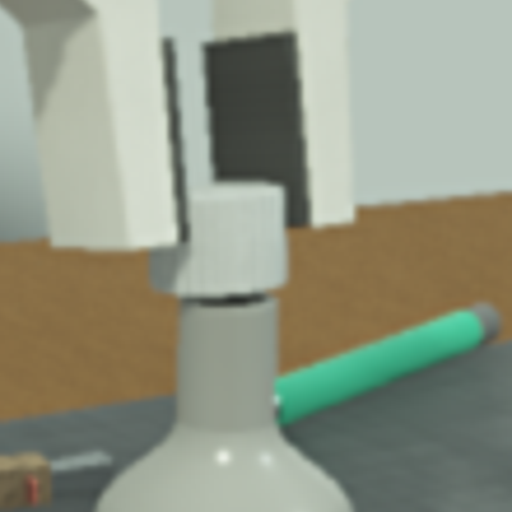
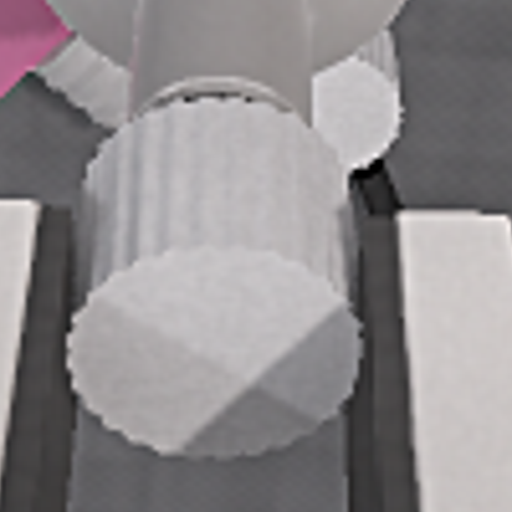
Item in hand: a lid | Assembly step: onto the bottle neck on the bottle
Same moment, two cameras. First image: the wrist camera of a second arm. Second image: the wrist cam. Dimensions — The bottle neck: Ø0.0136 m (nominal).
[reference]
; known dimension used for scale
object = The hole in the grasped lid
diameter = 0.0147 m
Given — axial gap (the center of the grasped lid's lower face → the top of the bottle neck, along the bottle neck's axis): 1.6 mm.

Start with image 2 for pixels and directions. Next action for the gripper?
Tilt the lid's tail end 4° toward the viewer, pivoting on its leading end. Shift the lid 2.2 mm toward the viewer. Then guide it straight on.
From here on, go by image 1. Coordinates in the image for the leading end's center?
(218, 283)
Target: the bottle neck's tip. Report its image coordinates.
(227, 297)
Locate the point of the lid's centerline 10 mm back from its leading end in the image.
(215, 211)
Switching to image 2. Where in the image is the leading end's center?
(215, 201)
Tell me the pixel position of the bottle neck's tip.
(218, 159)
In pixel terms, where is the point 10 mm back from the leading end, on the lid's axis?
(215, 320)
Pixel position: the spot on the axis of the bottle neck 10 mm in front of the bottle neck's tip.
(214, 265)
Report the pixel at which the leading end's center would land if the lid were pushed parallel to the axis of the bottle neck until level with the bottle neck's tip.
(216, 184)
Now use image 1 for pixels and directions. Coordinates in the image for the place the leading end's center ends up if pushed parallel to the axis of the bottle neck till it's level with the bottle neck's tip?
(218, 294)
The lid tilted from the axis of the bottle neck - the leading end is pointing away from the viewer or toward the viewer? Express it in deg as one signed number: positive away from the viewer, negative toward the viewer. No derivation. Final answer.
-3
